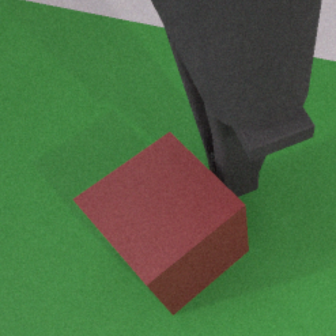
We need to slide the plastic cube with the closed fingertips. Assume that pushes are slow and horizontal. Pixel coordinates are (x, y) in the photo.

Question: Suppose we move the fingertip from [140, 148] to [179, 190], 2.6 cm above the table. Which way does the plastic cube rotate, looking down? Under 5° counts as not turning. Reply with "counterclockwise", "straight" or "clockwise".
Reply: clockwise
